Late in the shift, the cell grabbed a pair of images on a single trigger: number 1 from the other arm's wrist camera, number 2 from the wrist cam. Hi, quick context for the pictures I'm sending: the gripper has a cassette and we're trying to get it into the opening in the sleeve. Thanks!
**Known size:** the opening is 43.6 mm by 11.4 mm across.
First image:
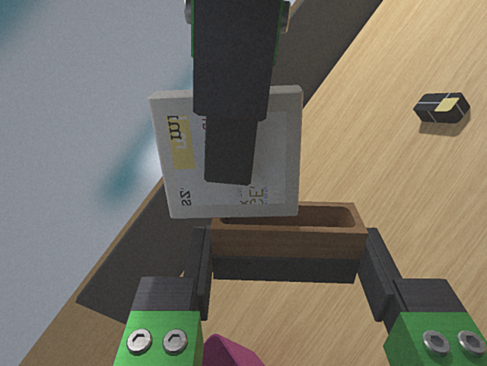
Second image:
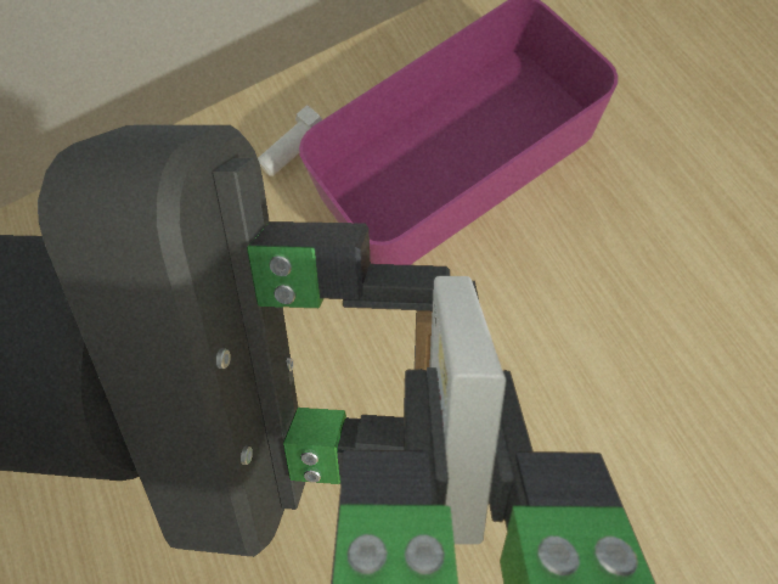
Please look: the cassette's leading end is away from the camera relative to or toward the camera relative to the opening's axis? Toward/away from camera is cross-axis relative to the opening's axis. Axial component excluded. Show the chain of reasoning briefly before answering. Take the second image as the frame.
The second image: leading end at [447, 350], opening at [444, 399]
The first image: leading end at [234, 210], opening at [286, 214]
Let g be the gap along the axis, d the offset away from the second image's camera, and s the offset to the right in the second image
s ≈ 1.7 mm
In the second image it looks -11.8 mm out along the axis: 0.67 g + 0.74 d - 0.01 s = -11.8
In the first image it looks -17.1 mm across the axis (right is positive): 0.97 d - 0.26 s = -17.1
Solving: g = 1.4 mm, d = -17.2 mm
=> Toward
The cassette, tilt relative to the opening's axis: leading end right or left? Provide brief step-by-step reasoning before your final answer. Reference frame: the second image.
Leading end at [447, 350]
30 mm back along its center line: [463, 436]
If it were straight, that would be at [455, 442]
The difference has a component of 8.8 px right
At about 5.19 px/mm, that's 8.8 / 5.19 = 1.7 mm
Its rear end leans asin(1.7 / 30) = 3° that way, so its leading end points left
=> Left
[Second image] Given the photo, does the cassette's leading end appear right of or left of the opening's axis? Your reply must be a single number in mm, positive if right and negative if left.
+1.7
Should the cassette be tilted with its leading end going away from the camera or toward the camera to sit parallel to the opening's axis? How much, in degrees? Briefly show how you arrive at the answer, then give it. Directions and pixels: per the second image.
If it were straight, the cassette would be seen about 37° from end-on
It's seen about 34° from end-on
Its rear end leans 37 - 34 = 3° toward the camera, so its leading end points away from the camera
=> 3° toward
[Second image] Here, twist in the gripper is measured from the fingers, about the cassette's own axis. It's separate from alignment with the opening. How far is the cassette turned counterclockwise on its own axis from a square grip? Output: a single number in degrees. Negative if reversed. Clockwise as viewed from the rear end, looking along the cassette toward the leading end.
0
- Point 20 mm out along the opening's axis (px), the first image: [292, 160]
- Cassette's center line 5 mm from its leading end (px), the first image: [233, 197]
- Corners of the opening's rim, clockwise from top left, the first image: [222, 203], [348, 206], [357, 227], [219, 224]
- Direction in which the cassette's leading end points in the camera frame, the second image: [0.01, -0.45, 0.89]
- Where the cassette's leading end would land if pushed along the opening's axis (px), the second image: [447, 346]
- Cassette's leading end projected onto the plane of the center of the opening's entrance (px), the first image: [234, 213]
